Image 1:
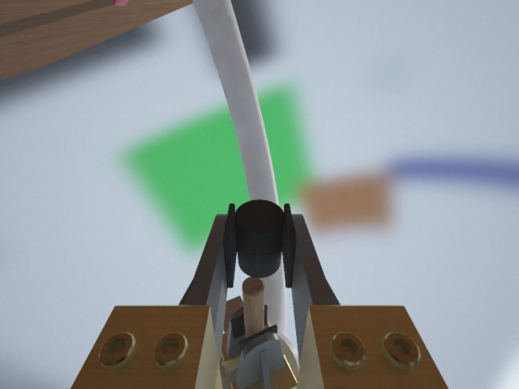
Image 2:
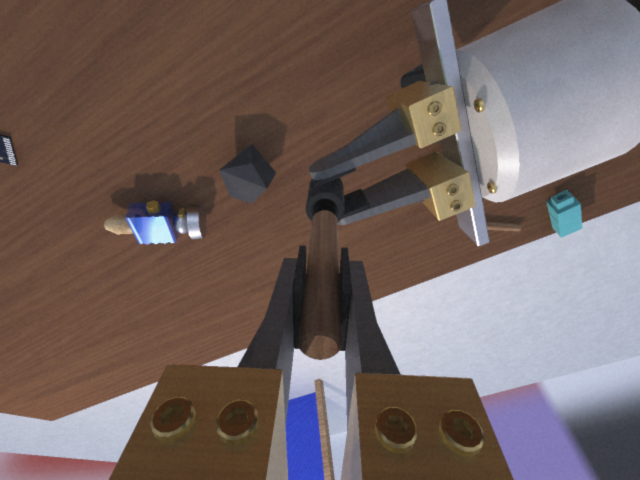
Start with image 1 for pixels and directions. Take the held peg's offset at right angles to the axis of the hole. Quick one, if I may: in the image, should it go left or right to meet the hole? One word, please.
right

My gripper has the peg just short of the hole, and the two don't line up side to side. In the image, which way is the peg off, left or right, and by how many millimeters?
Left, 2.7 mm

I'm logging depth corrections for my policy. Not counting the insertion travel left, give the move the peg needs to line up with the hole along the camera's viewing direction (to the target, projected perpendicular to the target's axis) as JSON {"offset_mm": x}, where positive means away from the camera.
{"offset_mm": 1.1}

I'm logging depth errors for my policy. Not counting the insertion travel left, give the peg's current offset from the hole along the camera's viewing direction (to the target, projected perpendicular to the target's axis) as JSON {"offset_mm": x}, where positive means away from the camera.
{"offset_mm": -1.1}

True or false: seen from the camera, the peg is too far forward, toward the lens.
True
